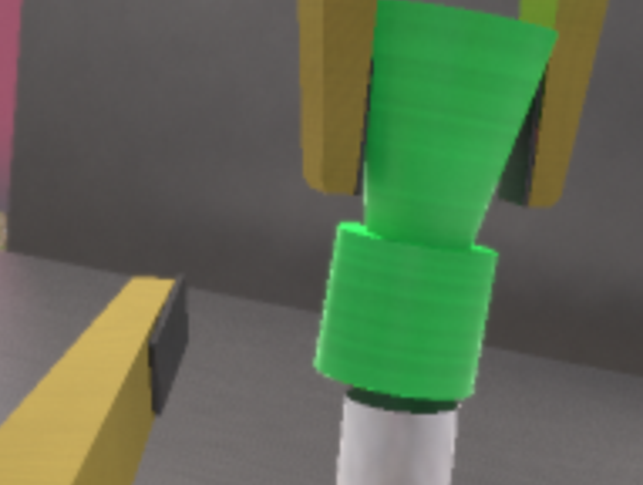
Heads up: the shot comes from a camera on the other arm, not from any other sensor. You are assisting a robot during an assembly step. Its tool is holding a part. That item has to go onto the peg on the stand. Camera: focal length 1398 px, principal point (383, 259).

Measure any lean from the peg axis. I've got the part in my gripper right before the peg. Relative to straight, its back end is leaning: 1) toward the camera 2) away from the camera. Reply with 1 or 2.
2

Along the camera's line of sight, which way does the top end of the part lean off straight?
Away from the camera

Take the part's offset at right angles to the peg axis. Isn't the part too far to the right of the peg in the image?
No

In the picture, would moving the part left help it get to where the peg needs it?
No

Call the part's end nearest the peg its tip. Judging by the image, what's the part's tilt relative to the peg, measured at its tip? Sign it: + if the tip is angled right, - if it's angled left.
-4°

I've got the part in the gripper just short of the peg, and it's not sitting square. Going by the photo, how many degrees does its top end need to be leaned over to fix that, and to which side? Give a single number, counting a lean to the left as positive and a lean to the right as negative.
4°
